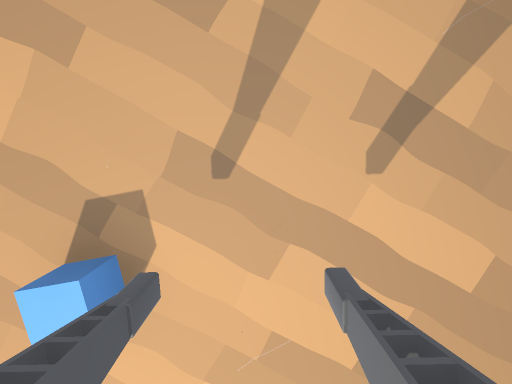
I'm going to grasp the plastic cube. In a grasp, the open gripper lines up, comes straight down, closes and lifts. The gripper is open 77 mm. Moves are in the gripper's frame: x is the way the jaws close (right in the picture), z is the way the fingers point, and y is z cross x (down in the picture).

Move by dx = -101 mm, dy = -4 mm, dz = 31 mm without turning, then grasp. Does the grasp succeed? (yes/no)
no

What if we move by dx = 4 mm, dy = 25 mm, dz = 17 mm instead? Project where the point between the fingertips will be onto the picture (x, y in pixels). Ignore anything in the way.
(252, 311)

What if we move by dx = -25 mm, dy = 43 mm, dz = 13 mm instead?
(200, 347)

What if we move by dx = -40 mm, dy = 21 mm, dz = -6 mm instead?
(156, 334)

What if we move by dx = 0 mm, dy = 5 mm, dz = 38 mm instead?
(246, 260)

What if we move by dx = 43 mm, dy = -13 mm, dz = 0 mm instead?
(334, 254)

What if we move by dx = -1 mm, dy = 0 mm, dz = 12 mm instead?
(240, 271)

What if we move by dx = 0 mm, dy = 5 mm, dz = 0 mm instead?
(242, 293)

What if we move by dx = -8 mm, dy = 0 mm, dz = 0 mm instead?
(225, 283)
